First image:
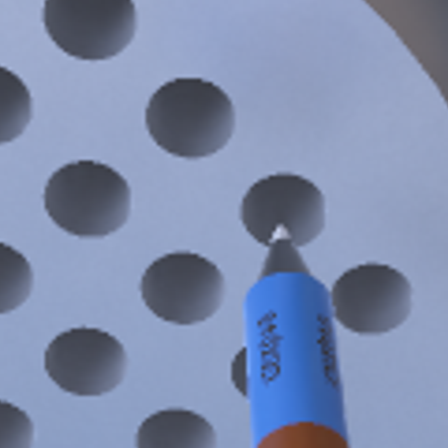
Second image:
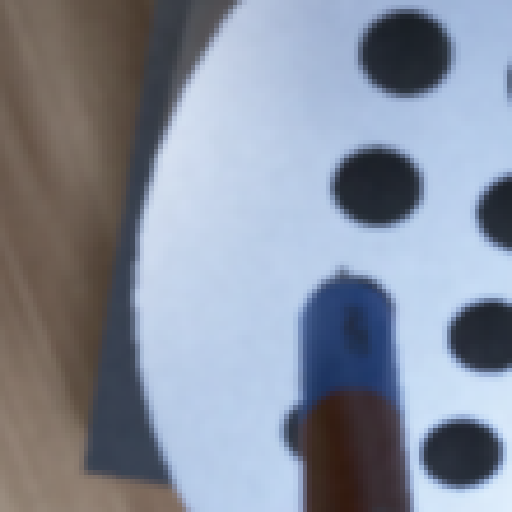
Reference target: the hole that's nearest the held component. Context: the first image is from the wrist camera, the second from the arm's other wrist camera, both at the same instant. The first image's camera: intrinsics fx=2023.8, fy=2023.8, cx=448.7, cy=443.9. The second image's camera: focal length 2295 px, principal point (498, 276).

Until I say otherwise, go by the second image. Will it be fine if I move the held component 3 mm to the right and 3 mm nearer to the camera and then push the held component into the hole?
Not yet. Tilt the held component's rear end 3 degrees to the left and 6 degrees further from the camera, pivoting on its leading end. Then make that move, and push it straight in.
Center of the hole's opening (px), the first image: (284, 212)
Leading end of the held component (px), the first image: (280, 229)
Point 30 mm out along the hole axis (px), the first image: (286, 359)
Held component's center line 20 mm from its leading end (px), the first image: (291, 347)
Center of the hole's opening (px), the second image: (377, 187)
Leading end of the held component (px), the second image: (342, 269)
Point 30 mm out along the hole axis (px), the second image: (373, 332)
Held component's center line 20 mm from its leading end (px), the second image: (347, 354)
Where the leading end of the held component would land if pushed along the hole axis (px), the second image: (345, 214)
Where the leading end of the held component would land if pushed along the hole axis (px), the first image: (279, 175)
